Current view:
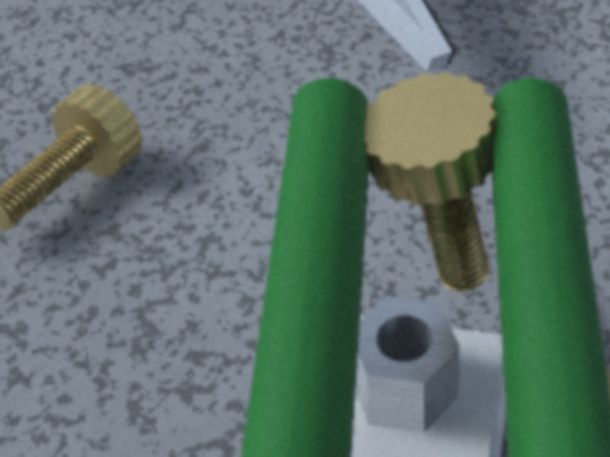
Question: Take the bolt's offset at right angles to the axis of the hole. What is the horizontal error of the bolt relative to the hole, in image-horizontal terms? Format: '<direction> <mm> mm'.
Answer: right 9 mm
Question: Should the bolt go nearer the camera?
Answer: Yes
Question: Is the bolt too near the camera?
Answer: No
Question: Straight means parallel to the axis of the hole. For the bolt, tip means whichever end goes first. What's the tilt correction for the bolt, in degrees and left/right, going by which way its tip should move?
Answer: 10° left
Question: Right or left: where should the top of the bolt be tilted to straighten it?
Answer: right
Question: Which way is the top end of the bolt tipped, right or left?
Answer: It's tipped left.
